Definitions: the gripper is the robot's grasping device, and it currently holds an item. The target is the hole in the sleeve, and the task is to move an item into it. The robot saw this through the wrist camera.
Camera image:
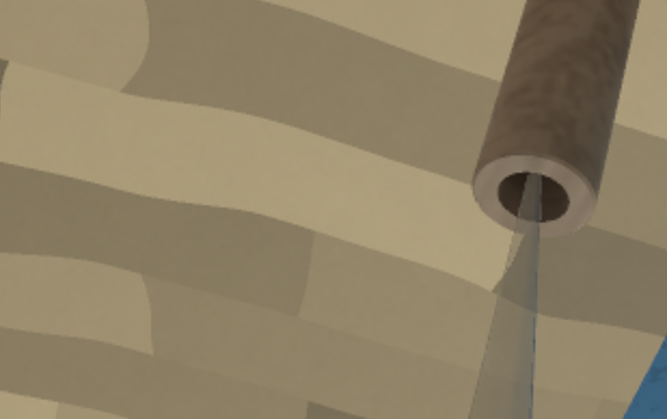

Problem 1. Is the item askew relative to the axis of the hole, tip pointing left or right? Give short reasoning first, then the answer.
Tip at (534, 178)
30 mm back along its center line: (505, 381)
If it were straight, that would be at (481, 382)
The difference has a component of 23.2 px right
At about 9.58 px/mm, that's 23.2 / 9.58 = 2.4 mm
Its tail end leans asin(2.4 / 30) = 5° that way, so its tip points left
Answer: left
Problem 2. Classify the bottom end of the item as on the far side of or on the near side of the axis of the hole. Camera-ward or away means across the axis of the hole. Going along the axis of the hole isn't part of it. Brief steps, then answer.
Tip at (534, 178), hole at (533, 197)
Gap along the axis ≈ 1.8 mm
Pushed straight in, it lands at (537, 167)
Its miss has a component of 30.5 px to the near side
Scale that way ≈ 5.48 px/mm
Offset = 30.5 / 5.48 = 5.6 mm
Answer: near side
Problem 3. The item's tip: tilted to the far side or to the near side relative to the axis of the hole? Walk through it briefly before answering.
If it were straight, the item would be seen about 48° from end-on
It's seen about 46° from end-on
Its tail end leans 48 - 46 = 2° to the near side, so its tip points to the far side
Answer: far side
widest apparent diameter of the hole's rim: 73 px
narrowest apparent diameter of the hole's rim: 48 px
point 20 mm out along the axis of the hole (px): (500, 325)
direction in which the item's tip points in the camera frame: [0.01, -0.71, 0.70]
